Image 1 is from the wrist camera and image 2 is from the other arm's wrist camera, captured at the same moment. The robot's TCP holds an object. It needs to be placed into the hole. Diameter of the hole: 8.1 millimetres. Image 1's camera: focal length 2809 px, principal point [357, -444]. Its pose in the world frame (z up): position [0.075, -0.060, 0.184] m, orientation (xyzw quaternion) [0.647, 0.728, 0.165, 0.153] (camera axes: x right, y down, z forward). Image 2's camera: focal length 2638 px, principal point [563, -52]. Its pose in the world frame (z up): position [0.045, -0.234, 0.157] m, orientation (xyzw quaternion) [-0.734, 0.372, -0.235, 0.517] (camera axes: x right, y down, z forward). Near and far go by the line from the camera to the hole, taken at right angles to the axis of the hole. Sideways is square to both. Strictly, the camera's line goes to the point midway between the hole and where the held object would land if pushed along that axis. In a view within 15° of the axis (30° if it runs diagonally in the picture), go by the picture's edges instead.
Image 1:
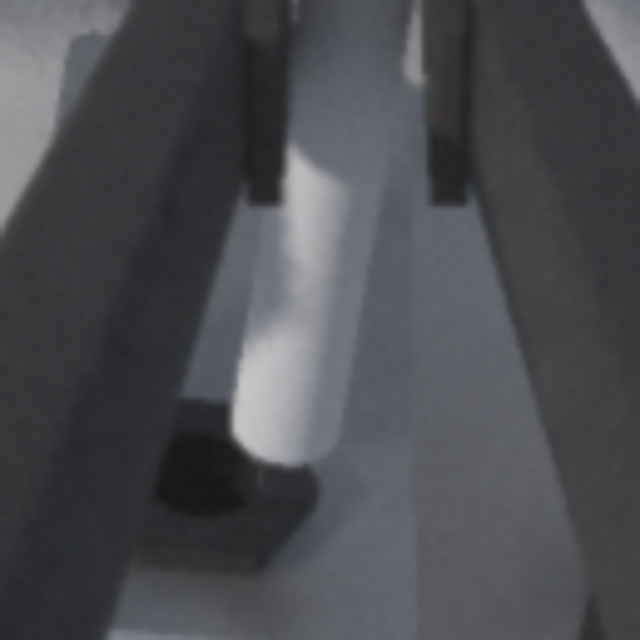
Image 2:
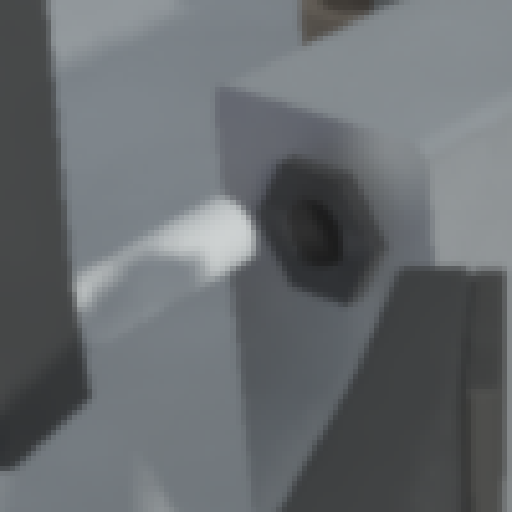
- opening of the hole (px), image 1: [203, 472]
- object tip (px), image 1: [285, 426]
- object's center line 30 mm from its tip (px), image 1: [343, 76]
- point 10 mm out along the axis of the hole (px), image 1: [216, 367]
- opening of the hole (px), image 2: [313, 234]
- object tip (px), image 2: [228, 229]
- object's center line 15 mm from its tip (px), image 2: [121, 289]
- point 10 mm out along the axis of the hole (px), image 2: [247, 271]
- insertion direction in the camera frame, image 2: [0.61, -0.30, 0.73]
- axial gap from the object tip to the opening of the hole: 7.1 mm
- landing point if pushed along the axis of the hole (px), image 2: [275, 204]
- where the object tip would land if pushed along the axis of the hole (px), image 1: [275, 501]
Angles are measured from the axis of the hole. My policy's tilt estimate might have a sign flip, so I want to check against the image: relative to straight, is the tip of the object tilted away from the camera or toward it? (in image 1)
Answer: The tip is tilted toward the camera.
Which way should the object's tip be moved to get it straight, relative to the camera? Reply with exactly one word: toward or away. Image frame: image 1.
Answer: away
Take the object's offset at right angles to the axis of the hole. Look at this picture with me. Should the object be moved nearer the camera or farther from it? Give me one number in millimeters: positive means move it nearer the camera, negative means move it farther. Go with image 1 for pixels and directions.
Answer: -1.9 mm
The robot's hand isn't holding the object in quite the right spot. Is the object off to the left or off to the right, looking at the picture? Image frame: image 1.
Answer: It's off to the right.
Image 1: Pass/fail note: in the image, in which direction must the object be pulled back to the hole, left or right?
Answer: Left
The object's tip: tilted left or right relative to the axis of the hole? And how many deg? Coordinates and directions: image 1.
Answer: left, 1°
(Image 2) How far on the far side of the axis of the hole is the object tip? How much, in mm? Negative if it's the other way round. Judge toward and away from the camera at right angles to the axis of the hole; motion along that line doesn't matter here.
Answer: 3.2
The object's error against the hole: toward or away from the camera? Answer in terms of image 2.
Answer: Away
